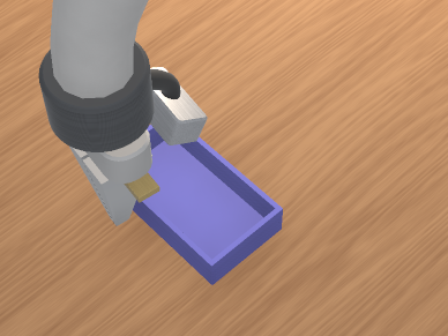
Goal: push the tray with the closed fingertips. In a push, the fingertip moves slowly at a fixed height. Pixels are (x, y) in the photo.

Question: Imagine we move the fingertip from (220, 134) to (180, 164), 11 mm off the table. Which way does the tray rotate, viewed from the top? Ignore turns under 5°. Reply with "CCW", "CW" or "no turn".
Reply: CCW

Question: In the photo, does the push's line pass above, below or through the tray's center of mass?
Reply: Above it

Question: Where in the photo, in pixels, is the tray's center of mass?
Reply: (190, 198)
